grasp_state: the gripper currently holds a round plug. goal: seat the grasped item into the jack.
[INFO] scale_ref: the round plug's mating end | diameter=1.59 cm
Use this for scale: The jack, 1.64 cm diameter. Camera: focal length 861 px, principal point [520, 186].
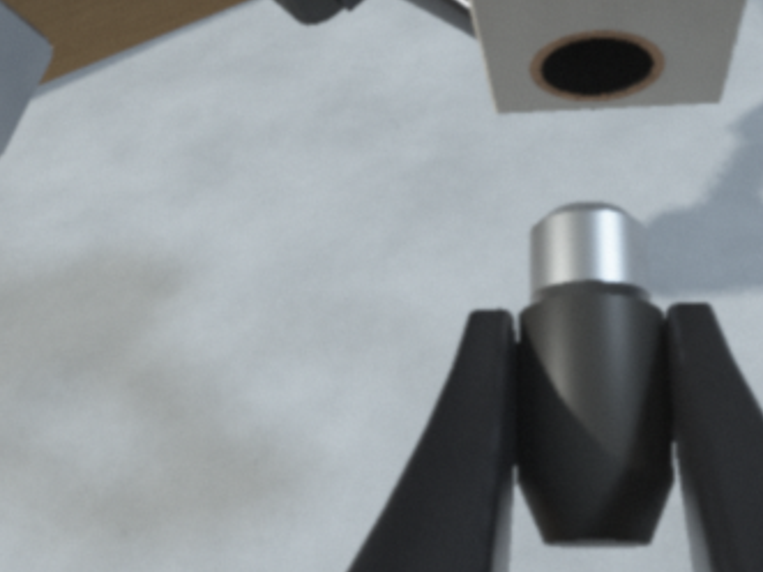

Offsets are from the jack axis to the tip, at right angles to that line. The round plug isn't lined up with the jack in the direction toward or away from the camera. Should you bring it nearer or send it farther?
Nearer
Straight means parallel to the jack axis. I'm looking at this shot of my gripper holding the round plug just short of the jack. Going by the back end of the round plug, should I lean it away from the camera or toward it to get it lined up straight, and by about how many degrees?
Away from the camera, 2°
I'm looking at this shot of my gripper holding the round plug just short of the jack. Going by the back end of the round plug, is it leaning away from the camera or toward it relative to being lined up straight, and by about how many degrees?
Toward the camera, 2°
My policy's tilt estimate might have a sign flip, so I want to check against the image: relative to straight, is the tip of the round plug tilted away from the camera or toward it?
The tip is tilted away from the camera.
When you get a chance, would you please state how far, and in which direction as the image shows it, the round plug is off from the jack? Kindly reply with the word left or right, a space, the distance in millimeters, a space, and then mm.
left 2.3 mm
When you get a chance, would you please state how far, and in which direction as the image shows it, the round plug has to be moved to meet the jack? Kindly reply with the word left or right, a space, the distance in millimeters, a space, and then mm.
right 2.3 mm
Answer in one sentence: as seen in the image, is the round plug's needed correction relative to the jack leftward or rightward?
Its needed correction is rightward.
